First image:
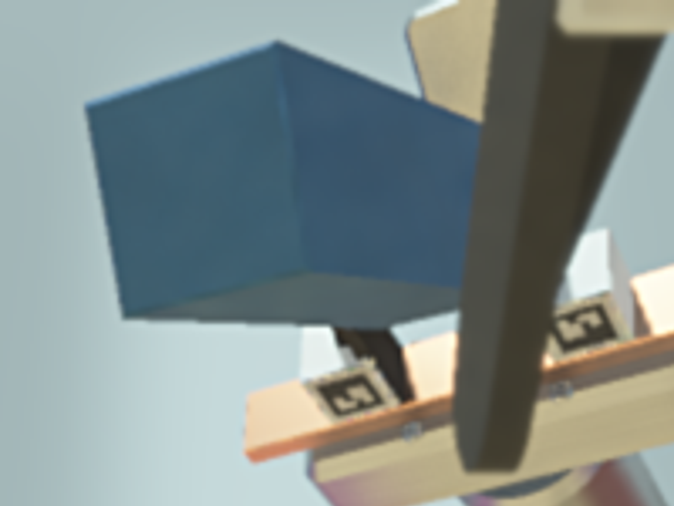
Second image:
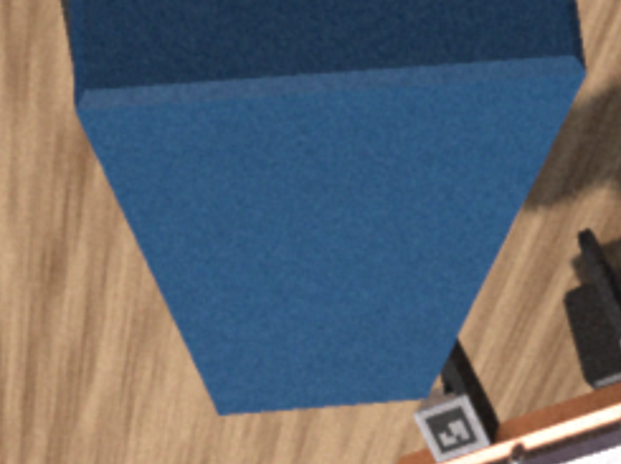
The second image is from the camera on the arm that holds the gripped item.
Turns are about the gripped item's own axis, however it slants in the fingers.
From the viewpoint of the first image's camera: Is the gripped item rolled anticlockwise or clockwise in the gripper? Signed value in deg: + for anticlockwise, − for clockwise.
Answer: -3.9
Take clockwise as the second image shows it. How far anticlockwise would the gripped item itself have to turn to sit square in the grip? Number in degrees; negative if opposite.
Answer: -3.9
